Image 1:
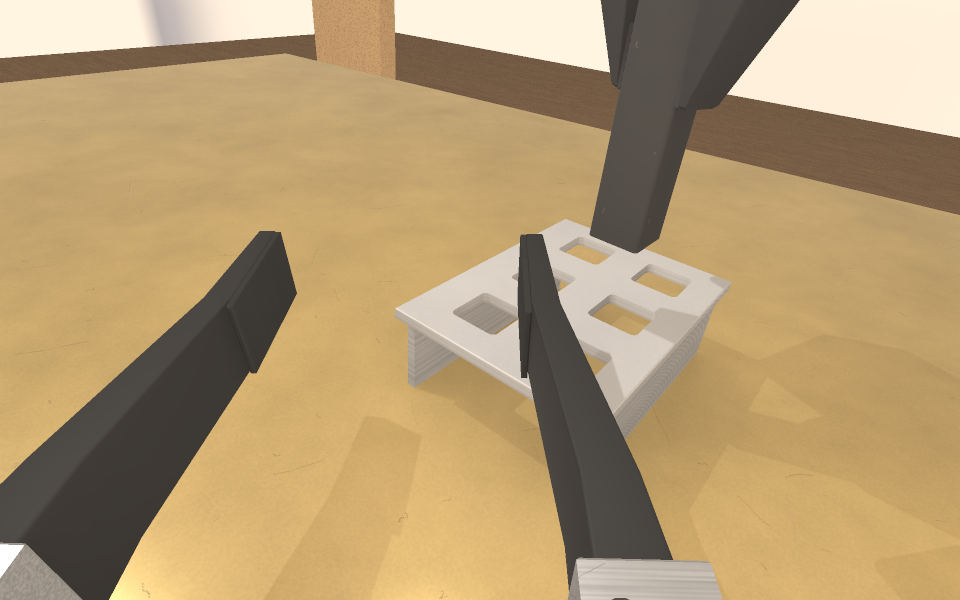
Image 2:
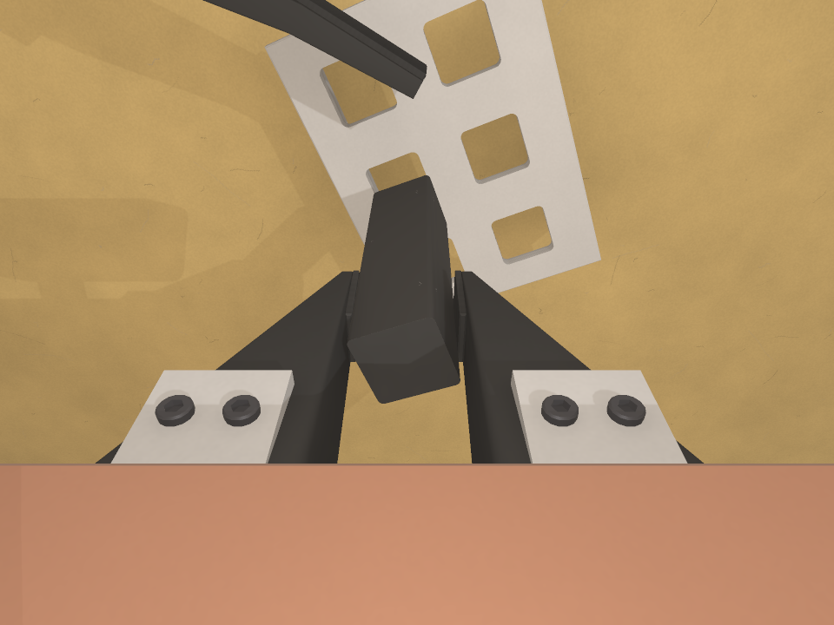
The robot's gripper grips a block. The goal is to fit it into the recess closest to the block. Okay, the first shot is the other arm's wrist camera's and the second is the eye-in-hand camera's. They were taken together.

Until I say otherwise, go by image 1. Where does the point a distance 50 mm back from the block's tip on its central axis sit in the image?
[671, 48]
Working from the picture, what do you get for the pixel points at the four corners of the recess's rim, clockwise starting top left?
[585, 313], [611, 293], [658, 314], [635, 336]
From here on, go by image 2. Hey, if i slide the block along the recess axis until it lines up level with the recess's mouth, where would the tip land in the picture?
[411, 173]
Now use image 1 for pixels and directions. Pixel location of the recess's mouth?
[622, 313]
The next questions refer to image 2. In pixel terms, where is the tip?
[410, 210]
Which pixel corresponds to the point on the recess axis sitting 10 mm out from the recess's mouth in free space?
[399, 199]
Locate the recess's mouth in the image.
[400, 185]
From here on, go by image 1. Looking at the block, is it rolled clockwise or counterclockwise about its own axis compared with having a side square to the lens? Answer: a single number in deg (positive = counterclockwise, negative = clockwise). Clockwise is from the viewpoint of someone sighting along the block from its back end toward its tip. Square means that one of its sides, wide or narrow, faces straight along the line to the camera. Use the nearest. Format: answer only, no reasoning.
-23
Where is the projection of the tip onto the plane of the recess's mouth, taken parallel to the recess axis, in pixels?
[606, 311]
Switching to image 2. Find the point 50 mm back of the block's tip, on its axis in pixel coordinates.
[406, 323]
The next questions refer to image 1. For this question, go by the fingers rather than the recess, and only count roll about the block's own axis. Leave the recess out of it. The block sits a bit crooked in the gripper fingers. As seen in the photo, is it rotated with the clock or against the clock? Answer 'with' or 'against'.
against
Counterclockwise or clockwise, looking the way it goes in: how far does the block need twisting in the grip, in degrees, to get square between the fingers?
clockwise, 20 degrees
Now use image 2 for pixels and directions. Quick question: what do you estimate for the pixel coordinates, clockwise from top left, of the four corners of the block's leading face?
[372, 193], [428, 173], [447, 226], [393, 243]
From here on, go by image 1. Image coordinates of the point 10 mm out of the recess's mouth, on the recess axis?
[629, 287]
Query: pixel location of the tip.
[624, 236]
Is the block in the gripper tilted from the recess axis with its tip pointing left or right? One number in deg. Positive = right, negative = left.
0
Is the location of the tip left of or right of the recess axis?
Left
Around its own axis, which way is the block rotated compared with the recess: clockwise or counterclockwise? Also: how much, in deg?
Clockwise, 1°
